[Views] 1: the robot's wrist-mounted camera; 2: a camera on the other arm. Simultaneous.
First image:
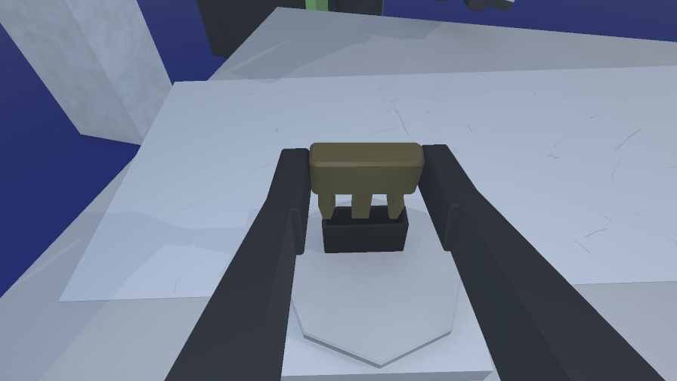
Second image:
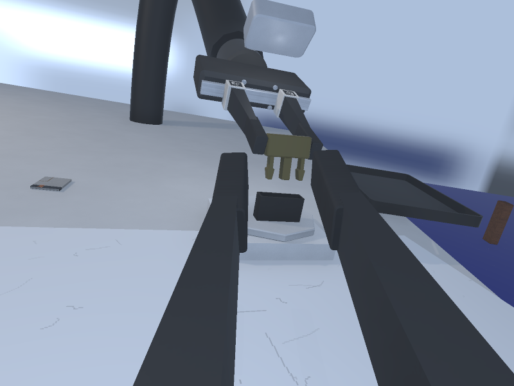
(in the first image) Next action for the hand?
Tilt the gripped clip's top 2.8° to the left and 5.7° away from the viewer, pivoting on its lower end. Move the gripped clip 2.1 mm to the right and 6.7 mm away from the viewer. Then slide it straight in.
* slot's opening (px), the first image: (364,216)
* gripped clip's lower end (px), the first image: (359,211)
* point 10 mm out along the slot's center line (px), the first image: (365,201)
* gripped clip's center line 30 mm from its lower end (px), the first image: (365,162)
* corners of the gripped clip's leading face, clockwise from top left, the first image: (322,203), (395,203), (397,218), (322,219)
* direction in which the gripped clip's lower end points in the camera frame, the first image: [-0.02, 0.59, 0.81]
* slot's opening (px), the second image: (280,195)
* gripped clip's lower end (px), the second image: (283,179)
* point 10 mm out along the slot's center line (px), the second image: (283,183)
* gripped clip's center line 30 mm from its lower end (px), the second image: (288,141)
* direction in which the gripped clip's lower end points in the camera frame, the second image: [-0.09, 0.97, 0.21]
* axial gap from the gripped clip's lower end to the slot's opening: 11.7 mm
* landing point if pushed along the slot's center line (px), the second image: (281,192)
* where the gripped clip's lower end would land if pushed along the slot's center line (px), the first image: (359,228)
